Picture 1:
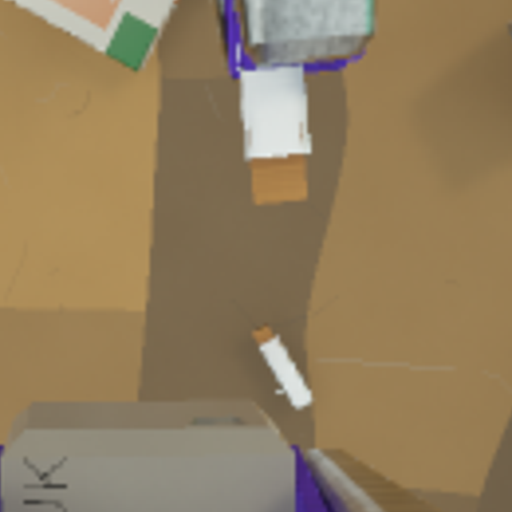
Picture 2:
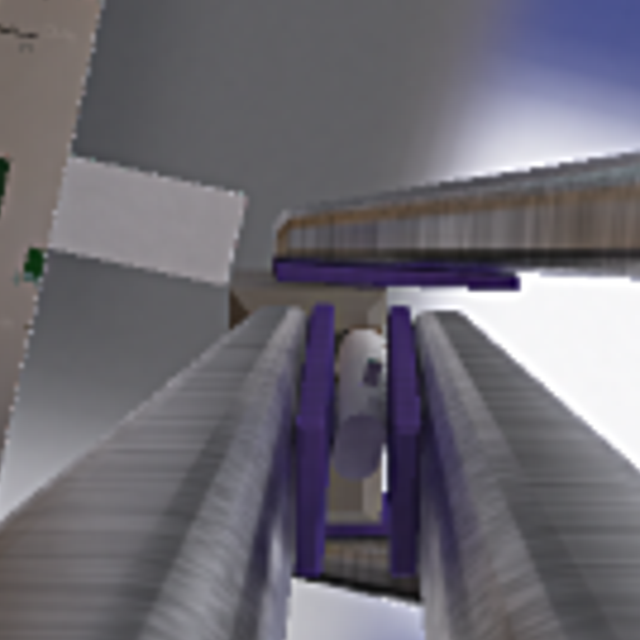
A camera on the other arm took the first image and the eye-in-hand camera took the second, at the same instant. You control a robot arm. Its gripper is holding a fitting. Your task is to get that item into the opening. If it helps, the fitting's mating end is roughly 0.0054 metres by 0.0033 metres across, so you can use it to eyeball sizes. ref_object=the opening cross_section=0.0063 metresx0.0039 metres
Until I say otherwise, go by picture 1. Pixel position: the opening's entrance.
x=217, y=420

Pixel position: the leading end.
x=282, y=201

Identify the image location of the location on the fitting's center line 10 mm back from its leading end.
x=273, y=103

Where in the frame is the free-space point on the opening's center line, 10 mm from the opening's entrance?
x=218, y=328

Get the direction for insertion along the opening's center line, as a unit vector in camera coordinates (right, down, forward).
[0.00, 0.99, 0.14]

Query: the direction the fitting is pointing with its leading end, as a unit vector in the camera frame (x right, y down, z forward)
[0.10, 0.99, 0.11]

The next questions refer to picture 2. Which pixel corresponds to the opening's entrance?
x=336, y=353

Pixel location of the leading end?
x=360, y=345

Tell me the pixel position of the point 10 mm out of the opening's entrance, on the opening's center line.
x=337, y=372

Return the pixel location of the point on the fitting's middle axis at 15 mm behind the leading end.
x=359, y=395

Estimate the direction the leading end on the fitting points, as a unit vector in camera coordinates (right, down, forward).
[-0.01, -0.25, 0.97]

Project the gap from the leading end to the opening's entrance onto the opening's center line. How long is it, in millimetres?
23.3 mm

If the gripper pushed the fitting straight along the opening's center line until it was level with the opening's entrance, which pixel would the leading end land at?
x=355, y=303

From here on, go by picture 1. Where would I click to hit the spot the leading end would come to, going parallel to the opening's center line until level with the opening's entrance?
x=278, y=423

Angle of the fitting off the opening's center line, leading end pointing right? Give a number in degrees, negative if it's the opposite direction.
6

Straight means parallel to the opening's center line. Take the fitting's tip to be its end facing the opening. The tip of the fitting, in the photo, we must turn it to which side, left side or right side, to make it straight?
left

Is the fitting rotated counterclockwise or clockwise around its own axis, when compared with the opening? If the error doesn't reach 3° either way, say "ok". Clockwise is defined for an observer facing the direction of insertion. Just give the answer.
Clockwise
